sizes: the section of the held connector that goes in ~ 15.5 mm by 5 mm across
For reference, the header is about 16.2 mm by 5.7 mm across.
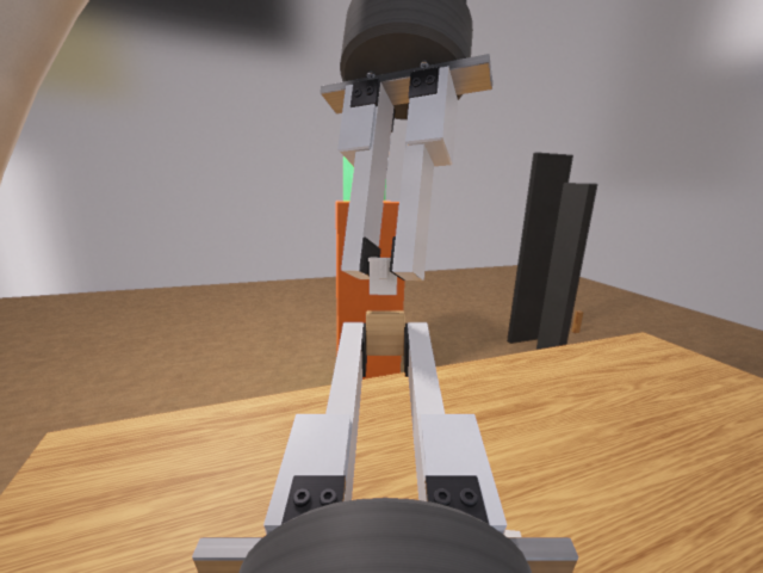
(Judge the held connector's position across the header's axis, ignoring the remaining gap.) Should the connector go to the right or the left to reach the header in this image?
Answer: The right
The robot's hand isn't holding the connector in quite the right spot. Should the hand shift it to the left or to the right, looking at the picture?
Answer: It should shift it to the right.
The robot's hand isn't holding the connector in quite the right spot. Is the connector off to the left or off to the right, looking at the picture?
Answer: It's off to the left.
